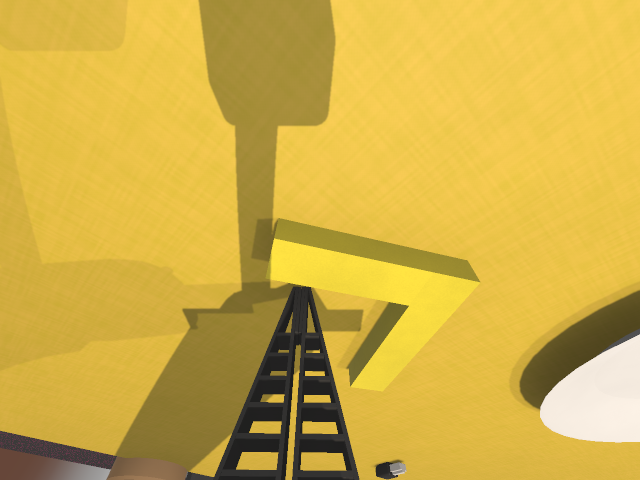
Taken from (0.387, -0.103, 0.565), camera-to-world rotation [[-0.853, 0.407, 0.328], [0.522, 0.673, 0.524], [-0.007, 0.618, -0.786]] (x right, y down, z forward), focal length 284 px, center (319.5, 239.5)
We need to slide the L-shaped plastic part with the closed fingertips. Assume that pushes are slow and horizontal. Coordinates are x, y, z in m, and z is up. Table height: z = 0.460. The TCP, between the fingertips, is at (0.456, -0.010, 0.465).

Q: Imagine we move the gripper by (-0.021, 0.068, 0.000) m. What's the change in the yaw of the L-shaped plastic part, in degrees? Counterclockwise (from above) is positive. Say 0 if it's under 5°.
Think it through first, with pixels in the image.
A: The push goes from (302, 293) to (390, 343).
In the image, it goes mostly right.
The center of mass is at (382, 310). Projected to the push's height, it's at (381, 306).
The push's line passes below the center of mass.
Pushing right, below the center of mass, turns it counterclockwise.
Answer: 15
